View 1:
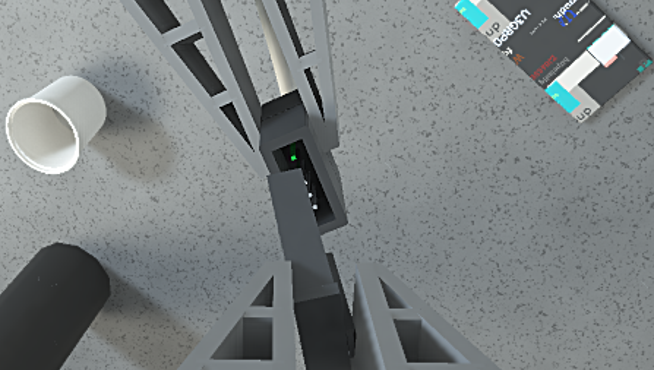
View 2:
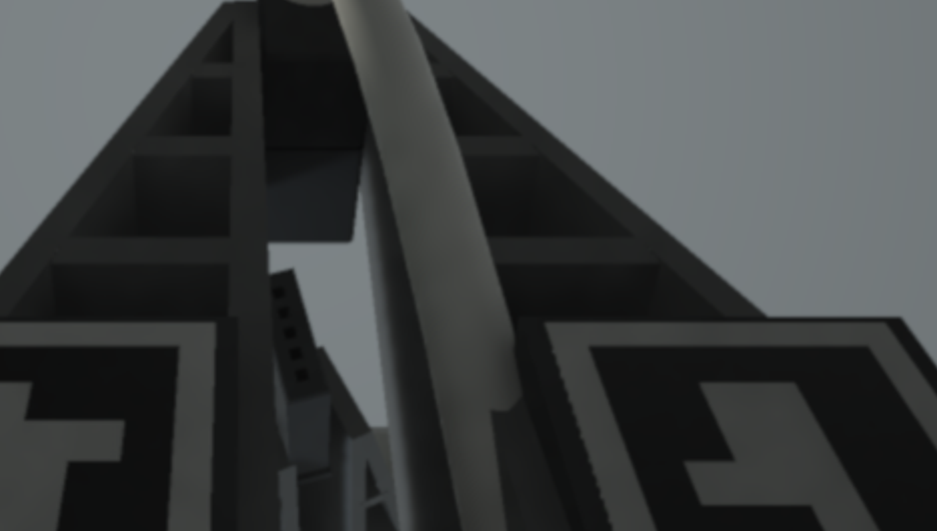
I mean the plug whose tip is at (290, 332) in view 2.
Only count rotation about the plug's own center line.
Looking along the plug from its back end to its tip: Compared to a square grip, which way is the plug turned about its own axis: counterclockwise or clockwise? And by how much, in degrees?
Counterclockwise, 11 degrees
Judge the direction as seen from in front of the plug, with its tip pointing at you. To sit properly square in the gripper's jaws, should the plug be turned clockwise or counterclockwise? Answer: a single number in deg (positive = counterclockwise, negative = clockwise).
11
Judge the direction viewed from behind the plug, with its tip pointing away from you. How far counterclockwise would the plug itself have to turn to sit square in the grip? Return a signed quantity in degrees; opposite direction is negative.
-11
